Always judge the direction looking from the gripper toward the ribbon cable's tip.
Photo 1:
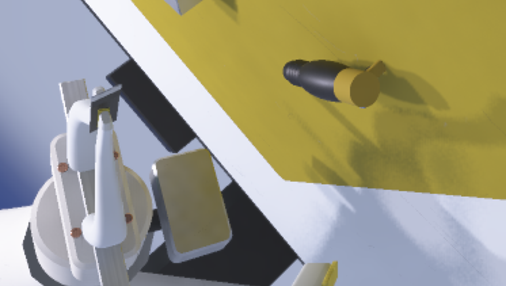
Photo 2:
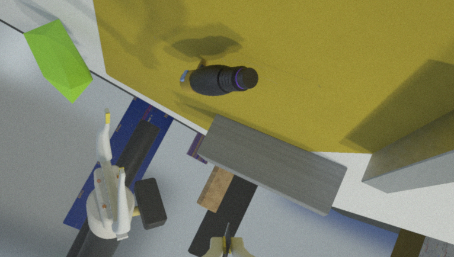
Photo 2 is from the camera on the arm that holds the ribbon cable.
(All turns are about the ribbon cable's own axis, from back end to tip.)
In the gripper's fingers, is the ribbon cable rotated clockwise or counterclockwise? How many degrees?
Clockwise, 16°
